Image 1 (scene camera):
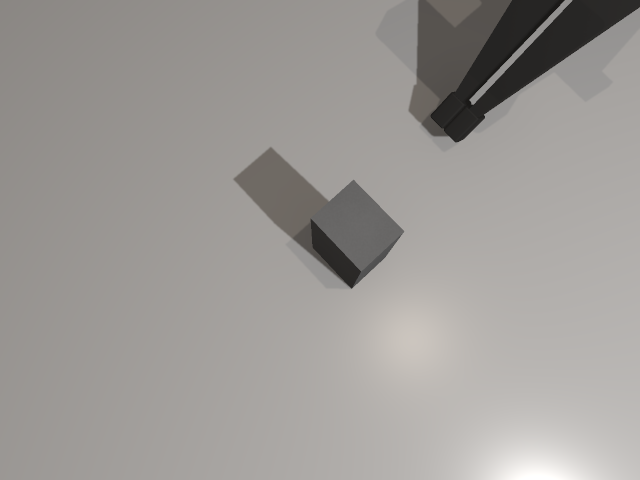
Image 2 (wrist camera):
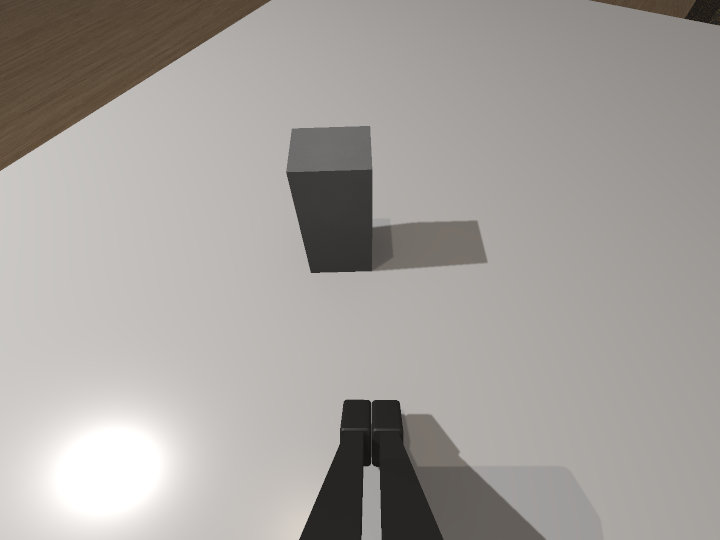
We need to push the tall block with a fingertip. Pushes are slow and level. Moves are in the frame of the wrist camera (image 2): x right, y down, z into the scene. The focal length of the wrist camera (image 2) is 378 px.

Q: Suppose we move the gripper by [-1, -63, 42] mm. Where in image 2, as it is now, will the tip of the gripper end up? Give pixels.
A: [366, 239]

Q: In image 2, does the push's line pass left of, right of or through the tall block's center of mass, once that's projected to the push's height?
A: Right of it

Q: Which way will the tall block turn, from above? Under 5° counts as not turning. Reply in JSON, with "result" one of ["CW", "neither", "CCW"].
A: {"result": "CCW"}
